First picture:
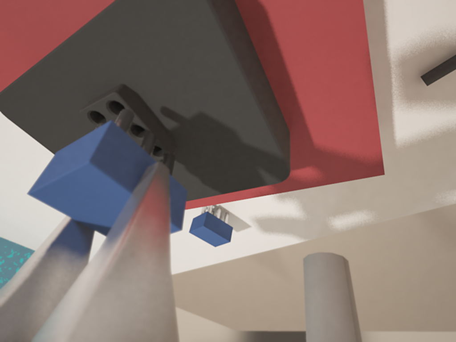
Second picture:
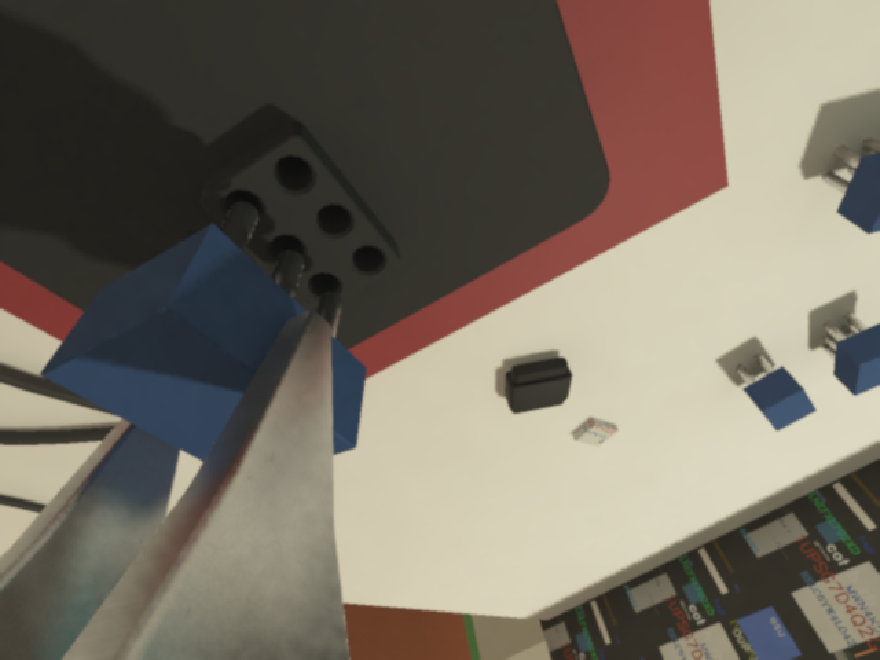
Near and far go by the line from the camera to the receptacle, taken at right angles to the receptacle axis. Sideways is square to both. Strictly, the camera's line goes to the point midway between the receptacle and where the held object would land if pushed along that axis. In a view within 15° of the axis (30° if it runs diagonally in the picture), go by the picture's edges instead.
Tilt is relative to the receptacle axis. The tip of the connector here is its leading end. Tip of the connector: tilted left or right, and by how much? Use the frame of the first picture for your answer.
Left by 7°
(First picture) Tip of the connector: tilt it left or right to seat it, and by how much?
Right by 7°
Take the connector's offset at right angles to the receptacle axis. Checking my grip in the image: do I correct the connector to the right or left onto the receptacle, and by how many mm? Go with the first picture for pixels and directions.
Left, 5 mm
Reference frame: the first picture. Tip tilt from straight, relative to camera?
8° away from the camera.
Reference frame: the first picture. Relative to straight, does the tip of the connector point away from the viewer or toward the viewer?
away
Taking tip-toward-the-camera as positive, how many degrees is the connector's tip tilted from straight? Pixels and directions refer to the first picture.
-8 degrees
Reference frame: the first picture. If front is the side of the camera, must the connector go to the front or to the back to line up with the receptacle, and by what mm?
To the back, 8 mm.
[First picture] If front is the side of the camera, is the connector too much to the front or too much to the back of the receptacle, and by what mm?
Too much to the front, 8 mm.
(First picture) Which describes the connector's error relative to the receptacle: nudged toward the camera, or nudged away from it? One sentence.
It's nudged toward the camera.
